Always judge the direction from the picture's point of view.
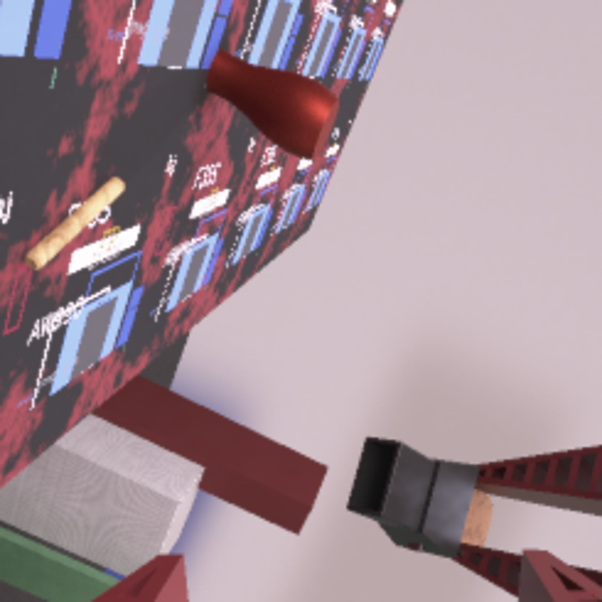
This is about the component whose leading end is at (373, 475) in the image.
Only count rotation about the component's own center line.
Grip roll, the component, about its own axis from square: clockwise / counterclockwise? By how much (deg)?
0°
